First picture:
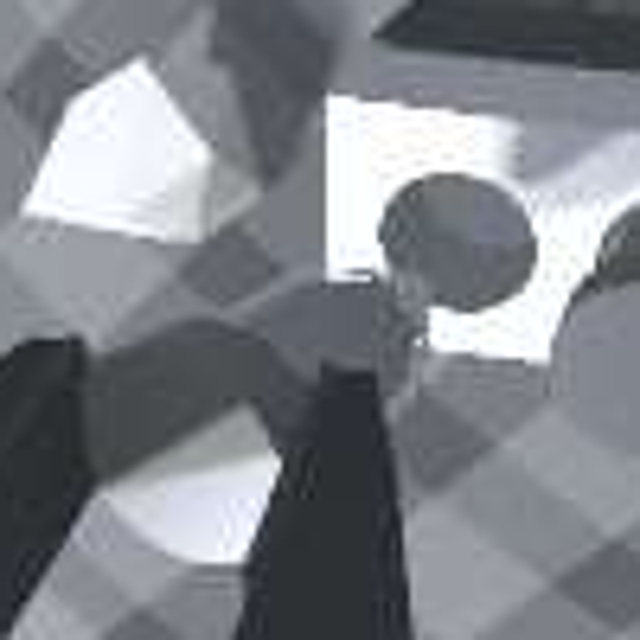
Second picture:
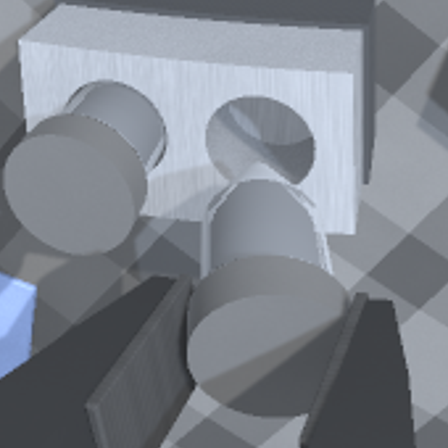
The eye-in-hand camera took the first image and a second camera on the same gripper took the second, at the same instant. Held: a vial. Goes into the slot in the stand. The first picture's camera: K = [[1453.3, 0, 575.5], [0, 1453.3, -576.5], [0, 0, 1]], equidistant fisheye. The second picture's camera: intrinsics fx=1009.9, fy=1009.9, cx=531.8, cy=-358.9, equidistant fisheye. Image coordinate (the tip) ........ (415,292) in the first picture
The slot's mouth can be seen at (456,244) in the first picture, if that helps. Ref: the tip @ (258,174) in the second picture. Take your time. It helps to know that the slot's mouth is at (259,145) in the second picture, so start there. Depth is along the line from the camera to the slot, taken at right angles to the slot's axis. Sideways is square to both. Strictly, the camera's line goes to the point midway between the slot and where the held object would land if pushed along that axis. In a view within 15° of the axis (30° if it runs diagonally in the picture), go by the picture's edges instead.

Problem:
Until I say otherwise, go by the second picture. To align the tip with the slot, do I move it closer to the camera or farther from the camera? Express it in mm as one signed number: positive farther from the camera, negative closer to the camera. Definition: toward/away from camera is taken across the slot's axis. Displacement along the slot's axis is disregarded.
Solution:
1
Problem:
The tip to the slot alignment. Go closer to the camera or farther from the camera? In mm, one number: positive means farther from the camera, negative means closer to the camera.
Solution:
1
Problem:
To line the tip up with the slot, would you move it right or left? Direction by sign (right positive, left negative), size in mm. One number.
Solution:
-1
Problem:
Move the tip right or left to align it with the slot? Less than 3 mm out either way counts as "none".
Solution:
none
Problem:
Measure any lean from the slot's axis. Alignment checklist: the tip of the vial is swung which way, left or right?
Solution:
left
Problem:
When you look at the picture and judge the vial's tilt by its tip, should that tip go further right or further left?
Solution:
The tip should go further right.
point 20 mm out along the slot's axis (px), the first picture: (413,314)
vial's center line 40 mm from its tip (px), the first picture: (222,427)
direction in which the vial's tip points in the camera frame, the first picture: [0.34, 0.19, 0.92]
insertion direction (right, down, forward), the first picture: [0.16, 0.13, 0.98]
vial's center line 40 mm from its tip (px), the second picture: (271,323)
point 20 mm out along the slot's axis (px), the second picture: (240,198)
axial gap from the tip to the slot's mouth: 13 mm
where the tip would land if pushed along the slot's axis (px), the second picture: (269,141)
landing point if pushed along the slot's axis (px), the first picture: (442,248)
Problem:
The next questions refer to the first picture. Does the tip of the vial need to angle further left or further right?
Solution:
Further left
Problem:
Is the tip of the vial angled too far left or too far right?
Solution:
Too far right
